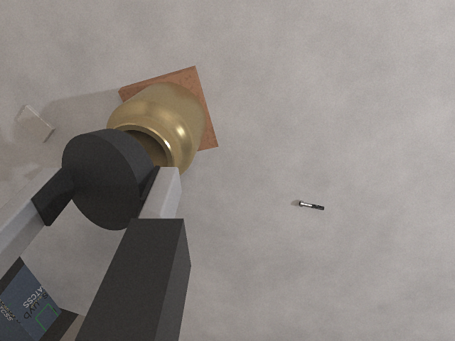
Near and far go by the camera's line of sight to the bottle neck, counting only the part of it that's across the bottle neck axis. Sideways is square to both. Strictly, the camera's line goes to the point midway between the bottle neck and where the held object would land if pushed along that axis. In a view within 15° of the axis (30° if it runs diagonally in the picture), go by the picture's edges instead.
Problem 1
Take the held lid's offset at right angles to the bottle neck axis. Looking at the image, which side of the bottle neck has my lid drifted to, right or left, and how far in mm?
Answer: Left, 1.7 mm

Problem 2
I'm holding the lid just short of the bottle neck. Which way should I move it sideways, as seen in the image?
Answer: Right.

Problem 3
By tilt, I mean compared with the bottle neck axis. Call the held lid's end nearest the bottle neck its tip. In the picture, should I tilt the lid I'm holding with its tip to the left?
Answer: Yes

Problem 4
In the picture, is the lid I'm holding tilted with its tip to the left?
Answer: No
